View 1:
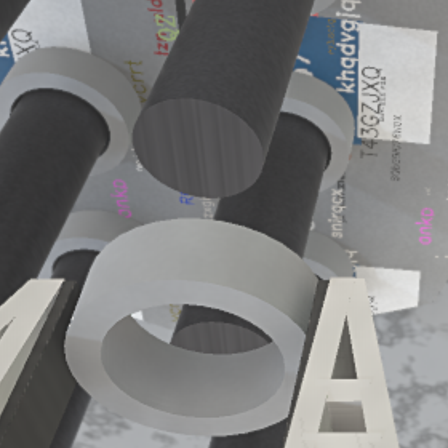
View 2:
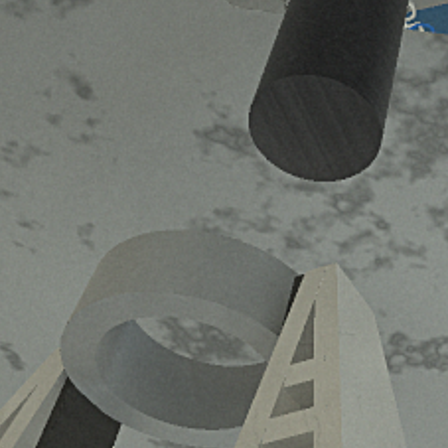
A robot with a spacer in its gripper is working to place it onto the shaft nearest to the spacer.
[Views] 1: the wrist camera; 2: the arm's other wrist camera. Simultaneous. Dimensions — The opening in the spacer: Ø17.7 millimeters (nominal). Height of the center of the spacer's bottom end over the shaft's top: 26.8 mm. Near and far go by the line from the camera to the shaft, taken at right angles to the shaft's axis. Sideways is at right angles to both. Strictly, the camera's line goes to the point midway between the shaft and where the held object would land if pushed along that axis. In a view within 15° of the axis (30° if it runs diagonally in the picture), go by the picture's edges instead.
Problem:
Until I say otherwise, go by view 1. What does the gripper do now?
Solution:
Tilt the spacer's rear end 3° left, pivoting on its leading end. Move the spacer 7 mm left and 4 mm farther from the camera. Then push it straight on.
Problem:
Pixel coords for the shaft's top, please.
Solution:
(198, 150)
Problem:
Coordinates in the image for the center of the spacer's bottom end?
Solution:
(210, 300)
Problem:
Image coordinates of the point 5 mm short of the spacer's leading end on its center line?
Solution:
(201, 336)
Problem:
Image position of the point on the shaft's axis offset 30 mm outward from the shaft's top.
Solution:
(127, 330)
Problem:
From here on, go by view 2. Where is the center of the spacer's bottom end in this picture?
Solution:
(212, 312)
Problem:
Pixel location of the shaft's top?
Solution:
(315, 130)
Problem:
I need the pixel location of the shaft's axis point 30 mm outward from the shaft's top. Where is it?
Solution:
(266, 307)
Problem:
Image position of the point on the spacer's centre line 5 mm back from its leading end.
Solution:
(198, 348)
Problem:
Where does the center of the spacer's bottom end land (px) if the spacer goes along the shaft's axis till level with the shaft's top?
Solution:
(263, 156)
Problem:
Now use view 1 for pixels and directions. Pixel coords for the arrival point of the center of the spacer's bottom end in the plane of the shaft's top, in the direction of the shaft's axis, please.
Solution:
(260, 143)
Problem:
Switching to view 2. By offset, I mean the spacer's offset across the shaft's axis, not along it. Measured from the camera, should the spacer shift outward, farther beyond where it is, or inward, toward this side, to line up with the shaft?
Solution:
Inward
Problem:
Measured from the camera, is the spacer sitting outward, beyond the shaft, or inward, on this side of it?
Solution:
Outward
